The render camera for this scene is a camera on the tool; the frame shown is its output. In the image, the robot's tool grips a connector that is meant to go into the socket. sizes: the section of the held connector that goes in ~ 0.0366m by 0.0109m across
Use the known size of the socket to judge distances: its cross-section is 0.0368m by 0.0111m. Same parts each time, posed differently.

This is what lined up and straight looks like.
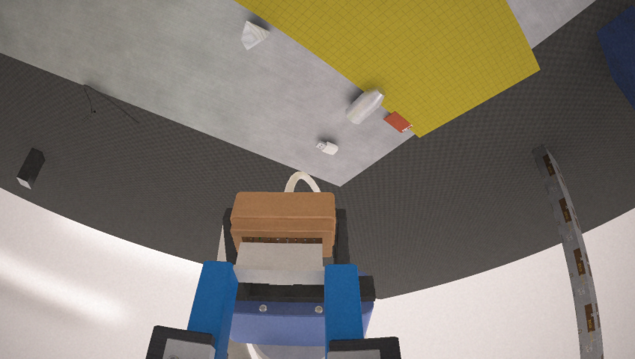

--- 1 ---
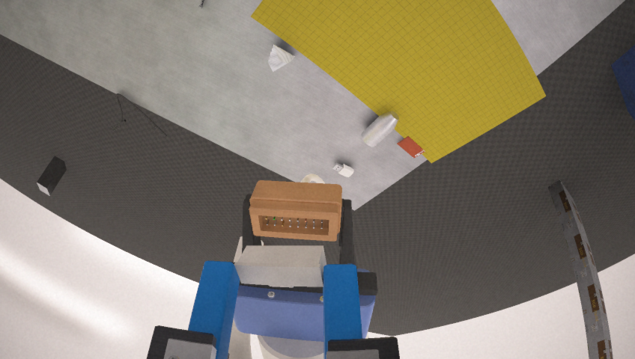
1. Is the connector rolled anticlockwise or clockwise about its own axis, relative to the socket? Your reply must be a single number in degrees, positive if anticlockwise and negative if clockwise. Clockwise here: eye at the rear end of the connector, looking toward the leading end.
10.1
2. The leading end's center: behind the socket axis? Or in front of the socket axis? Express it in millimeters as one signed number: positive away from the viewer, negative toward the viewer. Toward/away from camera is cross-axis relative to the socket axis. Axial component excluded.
-3
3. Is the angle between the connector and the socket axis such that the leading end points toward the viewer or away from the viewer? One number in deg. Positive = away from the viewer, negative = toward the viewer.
6.1
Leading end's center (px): [285, 254]

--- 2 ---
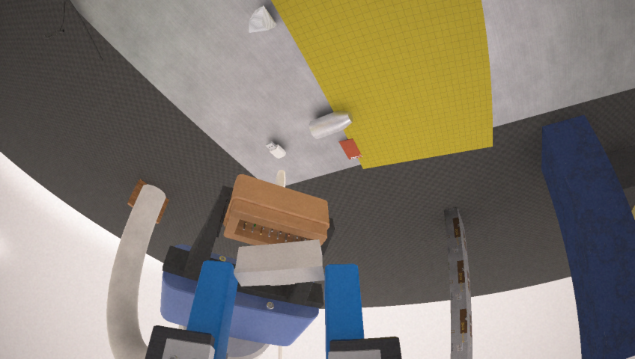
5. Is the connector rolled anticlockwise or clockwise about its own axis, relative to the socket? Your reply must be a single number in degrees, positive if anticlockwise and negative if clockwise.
32.1
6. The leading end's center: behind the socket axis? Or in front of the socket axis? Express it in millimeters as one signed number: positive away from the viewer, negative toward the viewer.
1
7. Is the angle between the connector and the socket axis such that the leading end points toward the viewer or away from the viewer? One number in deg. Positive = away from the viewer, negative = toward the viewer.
0.0
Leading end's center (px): [280, 250]
